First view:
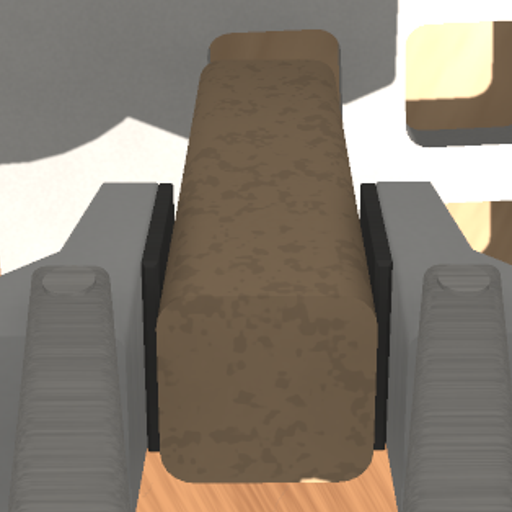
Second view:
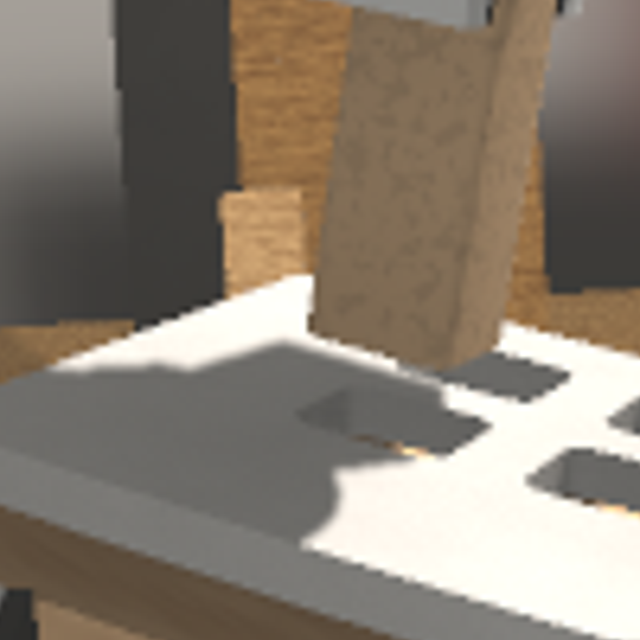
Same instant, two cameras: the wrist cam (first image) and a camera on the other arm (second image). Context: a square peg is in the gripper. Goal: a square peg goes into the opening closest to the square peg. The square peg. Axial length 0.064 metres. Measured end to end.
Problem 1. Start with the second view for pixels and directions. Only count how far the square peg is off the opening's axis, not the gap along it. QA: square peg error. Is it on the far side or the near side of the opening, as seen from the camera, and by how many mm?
Near side, 1.3 mm

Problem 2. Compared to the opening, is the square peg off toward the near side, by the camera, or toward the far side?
Toward the near side, 1.3 mm.

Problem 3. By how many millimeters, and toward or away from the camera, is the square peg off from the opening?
1.3 mm toward the camera.
